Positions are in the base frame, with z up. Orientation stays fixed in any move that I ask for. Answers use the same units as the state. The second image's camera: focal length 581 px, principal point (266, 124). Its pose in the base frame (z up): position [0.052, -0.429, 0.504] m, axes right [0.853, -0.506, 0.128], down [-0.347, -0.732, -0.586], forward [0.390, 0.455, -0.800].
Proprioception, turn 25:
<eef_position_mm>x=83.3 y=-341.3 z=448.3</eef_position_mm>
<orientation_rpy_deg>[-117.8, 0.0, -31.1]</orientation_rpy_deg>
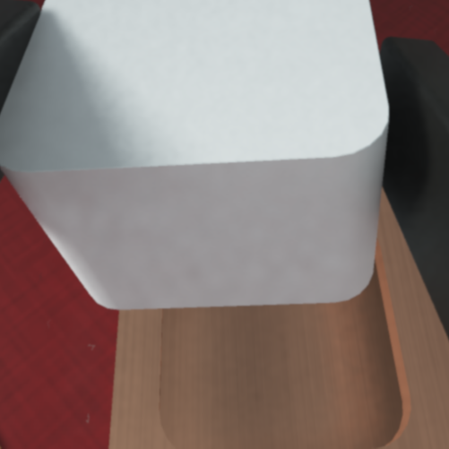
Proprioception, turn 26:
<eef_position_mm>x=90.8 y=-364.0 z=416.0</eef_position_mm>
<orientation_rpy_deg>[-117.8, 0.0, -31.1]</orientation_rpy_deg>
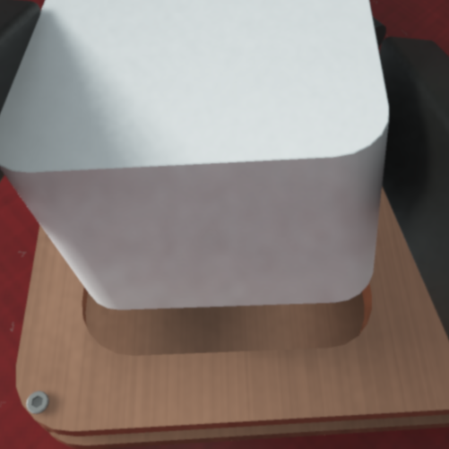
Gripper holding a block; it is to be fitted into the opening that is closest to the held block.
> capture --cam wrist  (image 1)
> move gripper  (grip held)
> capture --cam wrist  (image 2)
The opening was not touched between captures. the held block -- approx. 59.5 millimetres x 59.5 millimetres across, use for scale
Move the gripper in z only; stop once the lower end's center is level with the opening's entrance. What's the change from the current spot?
x=0.0 y=0.0 z=-16.0

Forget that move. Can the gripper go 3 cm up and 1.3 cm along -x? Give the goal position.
x=77.8 y=-364.0 z=446.0

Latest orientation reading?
[-117.8, 0.0, -31.1]
